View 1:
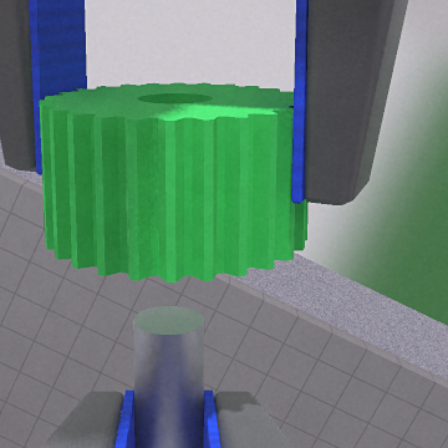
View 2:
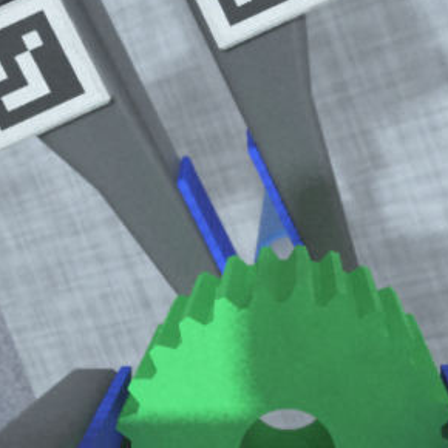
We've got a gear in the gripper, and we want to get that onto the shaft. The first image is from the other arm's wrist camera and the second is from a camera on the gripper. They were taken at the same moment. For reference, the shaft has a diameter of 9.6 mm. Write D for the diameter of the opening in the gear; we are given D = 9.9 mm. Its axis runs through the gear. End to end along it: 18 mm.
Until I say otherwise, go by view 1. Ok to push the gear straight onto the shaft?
No. Move the gear 1.0 mm left and 1.9 mm to the near side. Then slide it straight on.
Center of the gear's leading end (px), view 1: (175, 233)
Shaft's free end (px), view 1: (168, 319)
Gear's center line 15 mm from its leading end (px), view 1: (175, 124)
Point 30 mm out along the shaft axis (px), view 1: (168, 98)
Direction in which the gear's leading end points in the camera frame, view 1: [0.01, 0.98, 0.19]
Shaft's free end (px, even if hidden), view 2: (288, 338)
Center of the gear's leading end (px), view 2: (288, 389)
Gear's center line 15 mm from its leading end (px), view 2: (287, 443)
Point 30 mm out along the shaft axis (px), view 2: (288, 441)
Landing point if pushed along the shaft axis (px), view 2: (288, 354)
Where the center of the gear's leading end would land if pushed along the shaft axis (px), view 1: (175, 313)
